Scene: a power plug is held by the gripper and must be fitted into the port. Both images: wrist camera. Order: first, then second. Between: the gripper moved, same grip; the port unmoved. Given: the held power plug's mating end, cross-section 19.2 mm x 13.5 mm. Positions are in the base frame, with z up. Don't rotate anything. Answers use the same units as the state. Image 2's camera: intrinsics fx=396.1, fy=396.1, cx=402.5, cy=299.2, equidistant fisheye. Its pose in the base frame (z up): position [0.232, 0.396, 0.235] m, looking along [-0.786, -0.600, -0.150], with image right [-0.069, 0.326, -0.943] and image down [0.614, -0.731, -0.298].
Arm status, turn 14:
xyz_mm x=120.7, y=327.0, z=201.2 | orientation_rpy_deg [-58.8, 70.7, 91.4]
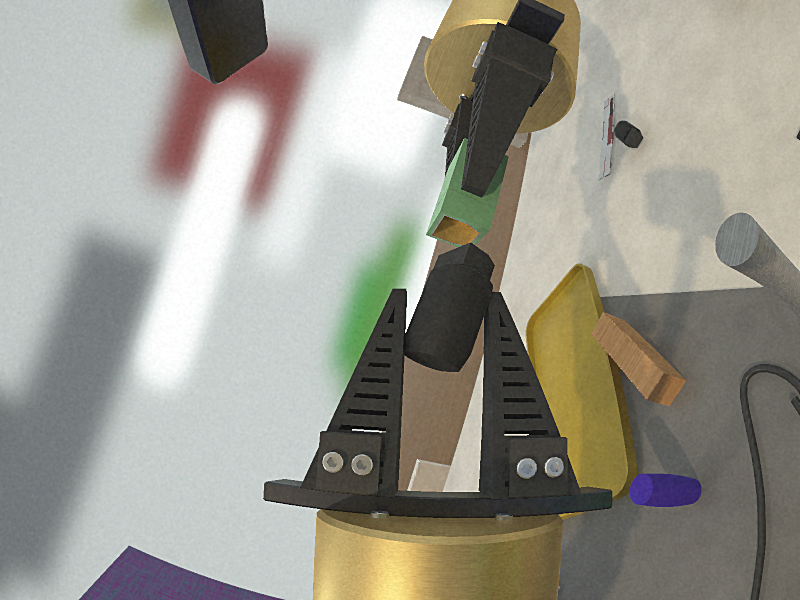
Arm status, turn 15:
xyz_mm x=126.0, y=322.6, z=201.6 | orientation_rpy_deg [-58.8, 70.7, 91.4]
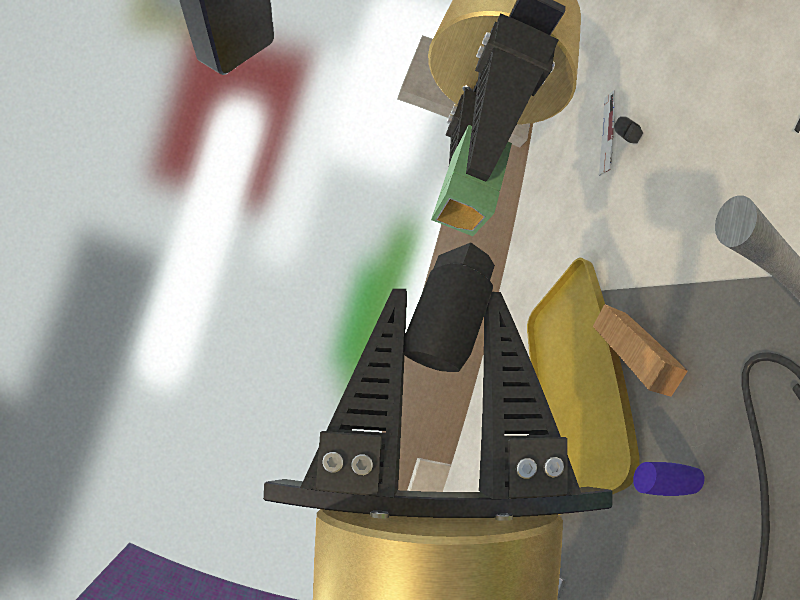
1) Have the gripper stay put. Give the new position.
x=126.0, y=322.6, z=201.6
